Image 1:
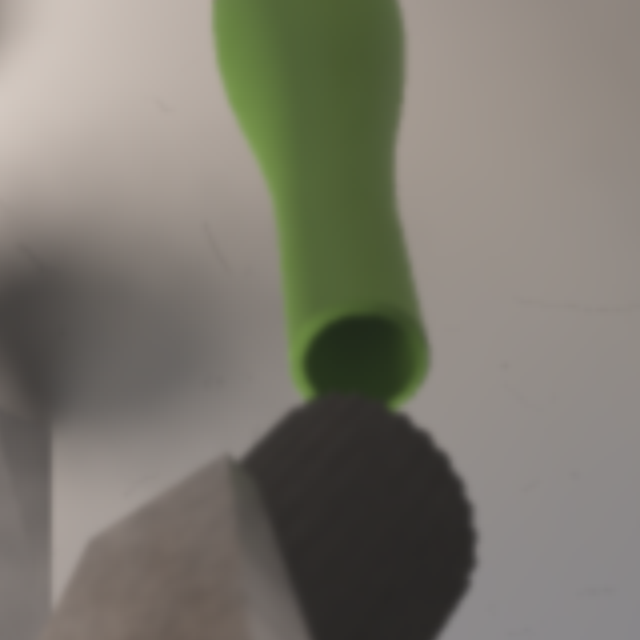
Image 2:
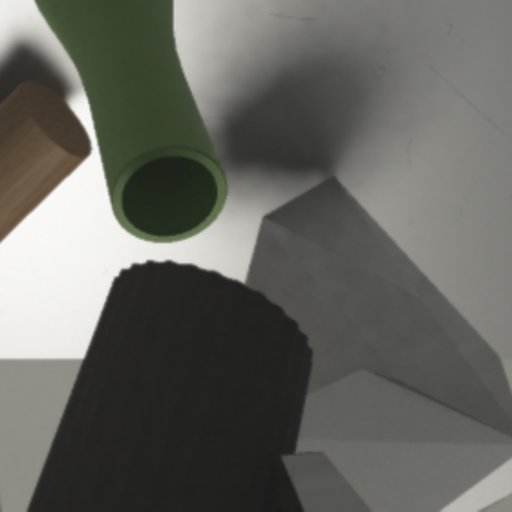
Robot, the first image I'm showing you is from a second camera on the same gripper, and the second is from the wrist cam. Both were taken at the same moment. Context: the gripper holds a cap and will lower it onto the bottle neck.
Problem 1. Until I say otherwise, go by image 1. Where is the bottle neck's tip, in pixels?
(360, 362)
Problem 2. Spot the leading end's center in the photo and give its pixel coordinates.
(365, 511)
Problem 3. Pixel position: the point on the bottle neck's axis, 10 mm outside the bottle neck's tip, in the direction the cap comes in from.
(376, 462)
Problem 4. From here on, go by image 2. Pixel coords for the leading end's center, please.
(208, 324)
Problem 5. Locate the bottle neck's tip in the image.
(169, 196)
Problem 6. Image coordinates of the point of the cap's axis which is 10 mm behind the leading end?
(170, 456)
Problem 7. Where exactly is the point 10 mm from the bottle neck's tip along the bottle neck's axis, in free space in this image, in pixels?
(195, 280)
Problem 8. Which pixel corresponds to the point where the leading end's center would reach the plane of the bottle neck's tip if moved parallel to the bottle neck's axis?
(173, 210)
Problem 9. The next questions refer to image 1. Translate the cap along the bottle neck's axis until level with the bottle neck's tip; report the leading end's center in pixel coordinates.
(346, 375)
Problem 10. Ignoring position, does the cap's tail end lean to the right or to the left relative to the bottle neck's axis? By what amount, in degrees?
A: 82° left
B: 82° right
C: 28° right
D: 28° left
D
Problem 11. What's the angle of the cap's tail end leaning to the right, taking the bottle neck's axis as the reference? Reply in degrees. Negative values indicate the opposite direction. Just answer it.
-28
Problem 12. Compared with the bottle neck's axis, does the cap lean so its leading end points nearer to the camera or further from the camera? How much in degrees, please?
19° further
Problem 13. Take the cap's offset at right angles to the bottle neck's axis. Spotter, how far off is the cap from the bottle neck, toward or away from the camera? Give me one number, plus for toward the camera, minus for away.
-1 mm
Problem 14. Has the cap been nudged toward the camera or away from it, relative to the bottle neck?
Away from it
